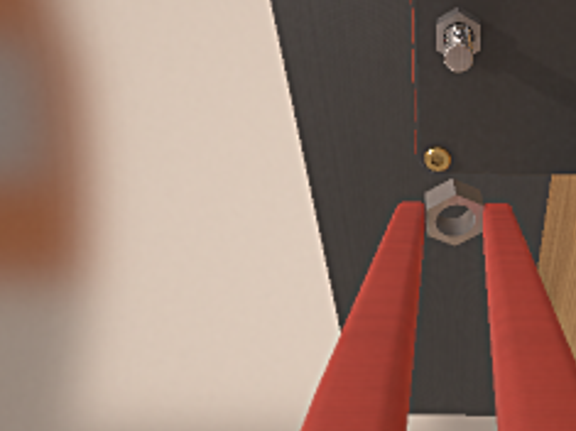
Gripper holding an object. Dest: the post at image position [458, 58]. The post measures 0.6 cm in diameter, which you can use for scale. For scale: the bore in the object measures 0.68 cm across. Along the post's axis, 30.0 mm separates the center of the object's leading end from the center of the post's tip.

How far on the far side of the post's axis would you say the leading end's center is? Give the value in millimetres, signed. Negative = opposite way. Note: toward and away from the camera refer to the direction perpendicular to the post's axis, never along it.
+15.6

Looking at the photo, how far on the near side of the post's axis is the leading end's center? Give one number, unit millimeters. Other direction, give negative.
-15.6

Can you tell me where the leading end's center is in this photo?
[452, 203]

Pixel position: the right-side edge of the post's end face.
[472, 58]

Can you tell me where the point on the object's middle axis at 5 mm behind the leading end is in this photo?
[455, 220]

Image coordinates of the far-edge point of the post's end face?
[458, 72]

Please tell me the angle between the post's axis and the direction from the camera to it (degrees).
19°

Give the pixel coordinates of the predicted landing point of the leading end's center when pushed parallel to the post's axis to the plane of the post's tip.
[453, 129]

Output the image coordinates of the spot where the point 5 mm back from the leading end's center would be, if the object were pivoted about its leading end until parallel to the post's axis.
[451, 219]
